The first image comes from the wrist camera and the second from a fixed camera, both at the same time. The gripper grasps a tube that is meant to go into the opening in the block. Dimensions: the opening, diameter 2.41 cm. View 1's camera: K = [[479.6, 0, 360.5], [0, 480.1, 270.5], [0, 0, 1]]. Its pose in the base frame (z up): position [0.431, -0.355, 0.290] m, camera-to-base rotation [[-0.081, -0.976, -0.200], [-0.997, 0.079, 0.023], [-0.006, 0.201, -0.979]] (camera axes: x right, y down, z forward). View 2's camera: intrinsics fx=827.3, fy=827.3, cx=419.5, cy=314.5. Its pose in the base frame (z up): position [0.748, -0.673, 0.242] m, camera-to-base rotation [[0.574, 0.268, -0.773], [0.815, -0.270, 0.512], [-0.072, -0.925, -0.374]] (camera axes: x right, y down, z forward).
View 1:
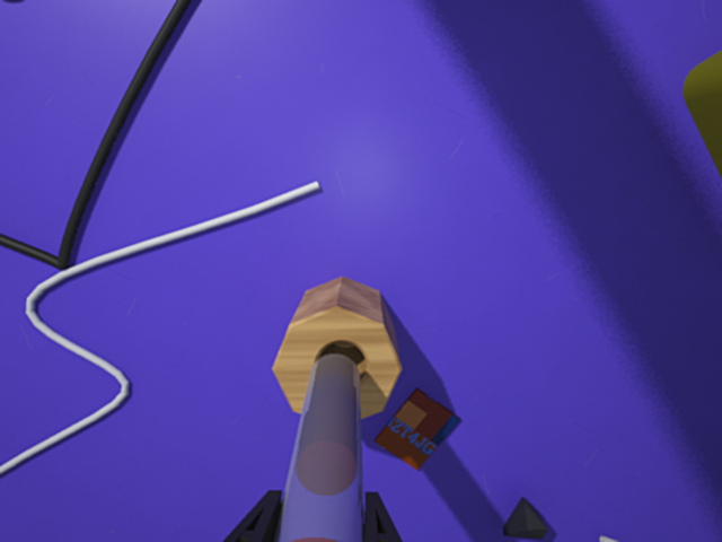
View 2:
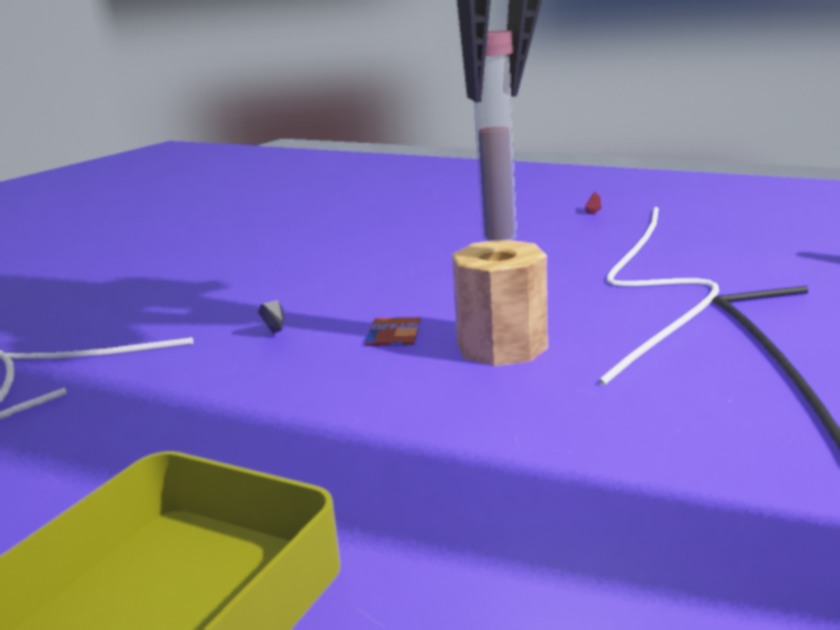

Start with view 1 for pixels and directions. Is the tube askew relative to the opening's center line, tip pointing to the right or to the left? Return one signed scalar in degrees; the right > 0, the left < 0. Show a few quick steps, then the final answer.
Tip at (335, 376)
50 mm back along its center line: (329, 433)
If it were straight, that would be at (326, 433)
The difference has a component of 2.7 px to the right
At about 2.74 px/mm, that's 2.7 / 2.74 = 1.0 mm
Its tail end leans asin(1.0 / 50) = 1° that way, so its tip points to the left
Final answer: -1

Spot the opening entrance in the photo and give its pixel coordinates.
(342, 366)

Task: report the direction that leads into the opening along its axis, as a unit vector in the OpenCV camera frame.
[0.01, -0.20, 0.98]

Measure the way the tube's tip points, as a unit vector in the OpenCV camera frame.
[-0.01, -0.20, 0.98]

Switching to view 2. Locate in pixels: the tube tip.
(499, 237)

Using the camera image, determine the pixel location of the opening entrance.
(496, 254)

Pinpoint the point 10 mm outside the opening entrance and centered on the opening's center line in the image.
(496, 240)

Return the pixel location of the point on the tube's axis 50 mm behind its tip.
(495, 163)

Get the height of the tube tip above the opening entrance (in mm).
11.2 mm

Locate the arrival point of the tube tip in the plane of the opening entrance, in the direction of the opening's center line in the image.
(499, 253)

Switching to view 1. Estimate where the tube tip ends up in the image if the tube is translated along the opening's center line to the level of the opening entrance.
(336, 366)
